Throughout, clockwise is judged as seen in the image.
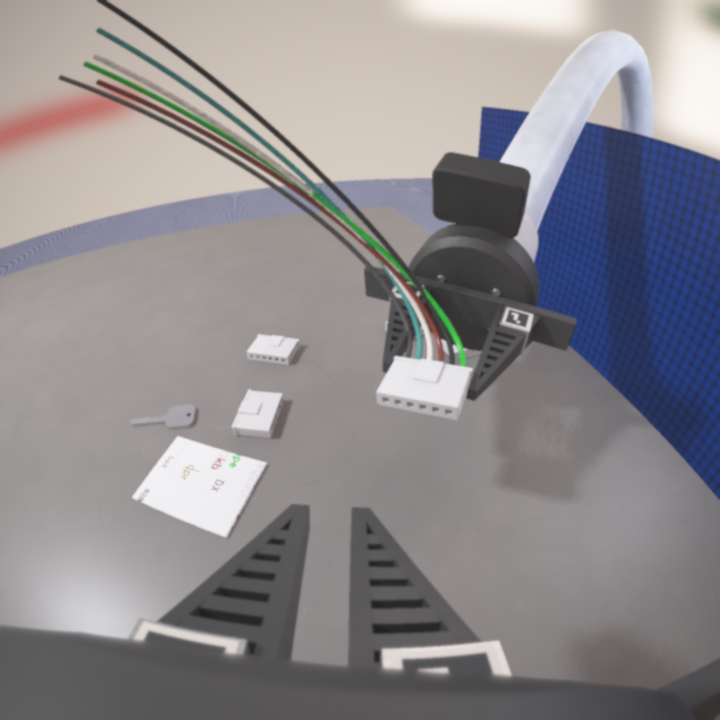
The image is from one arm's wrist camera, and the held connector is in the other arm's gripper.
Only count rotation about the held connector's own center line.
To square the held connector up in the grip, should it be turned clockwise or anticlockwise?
Clockwise
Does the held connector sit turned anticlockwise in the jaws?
Yes
